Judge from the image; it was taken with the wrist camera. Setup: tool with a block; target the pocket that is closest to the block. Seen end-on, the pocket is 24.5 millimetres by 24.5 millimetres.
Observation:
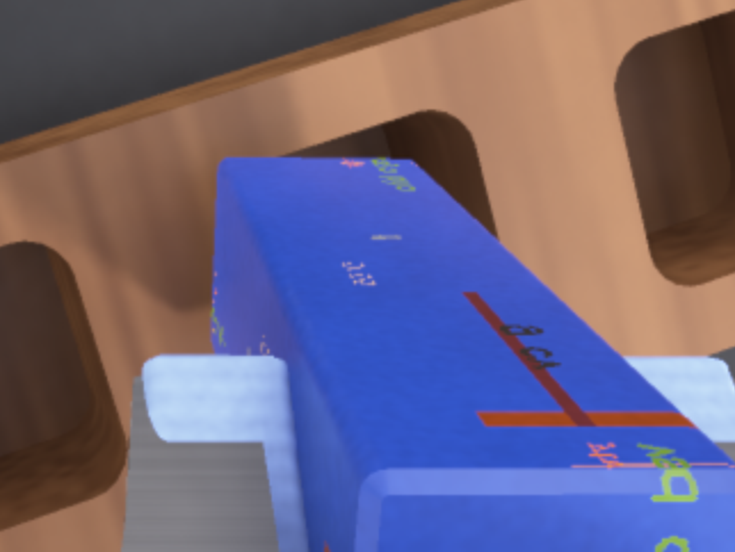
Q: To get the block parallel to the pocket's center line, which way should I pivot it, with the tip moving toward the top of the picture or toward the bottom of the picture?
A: down
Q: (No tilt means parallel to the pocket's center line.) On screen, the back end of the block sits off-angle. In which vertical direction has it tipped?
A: Down
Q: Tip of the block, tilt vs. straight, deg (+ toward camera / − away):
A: -4°
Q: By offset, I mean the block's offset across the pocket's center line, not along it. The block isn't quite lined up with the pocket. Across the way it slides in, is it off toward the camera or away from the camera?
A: toward
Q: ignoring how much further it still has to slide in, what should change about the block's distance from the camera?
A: make it farther
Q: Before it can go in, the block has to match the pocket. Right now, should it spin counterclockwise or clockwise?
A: counterclockwise
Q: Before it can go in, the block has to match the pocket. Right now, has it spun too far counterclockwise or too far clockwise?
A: clockwise
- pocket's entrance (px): (374, 265)
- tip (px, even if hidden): (311, 252)
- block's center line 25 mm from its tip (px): (369, 353)
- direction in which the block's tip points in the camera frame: [-0.05, -0.32, 0.95]
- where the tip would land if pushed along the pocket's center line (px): (297, 247)
